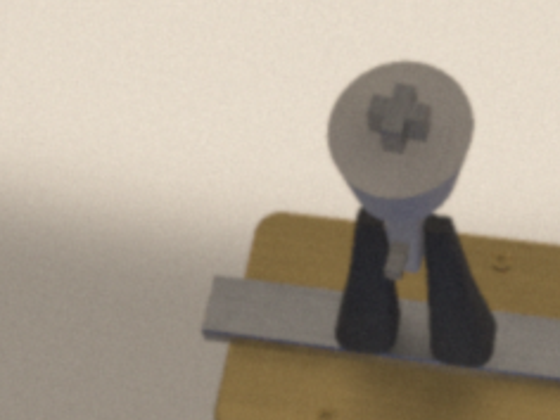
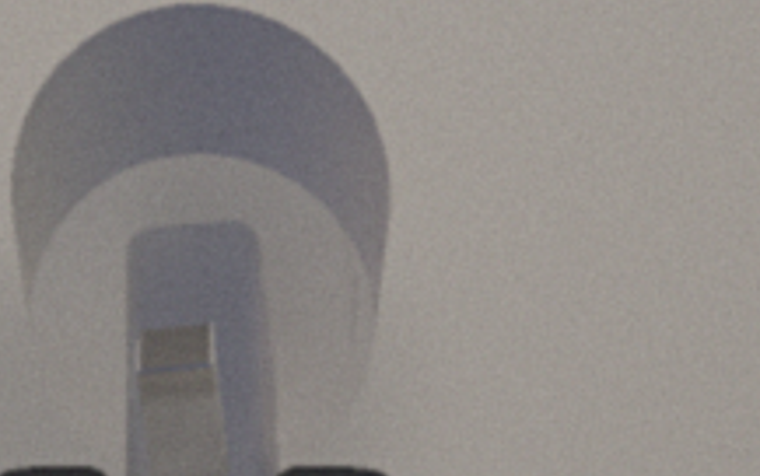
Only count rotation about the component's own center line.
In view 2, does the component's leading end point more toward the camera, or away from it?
Away
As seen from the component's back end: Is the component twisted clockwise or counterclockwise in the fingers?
Counterclockwise
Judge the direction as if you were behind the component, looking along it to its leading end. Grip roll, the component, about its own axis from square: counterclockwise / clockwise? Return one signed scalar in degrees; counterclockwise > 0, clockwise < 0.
6
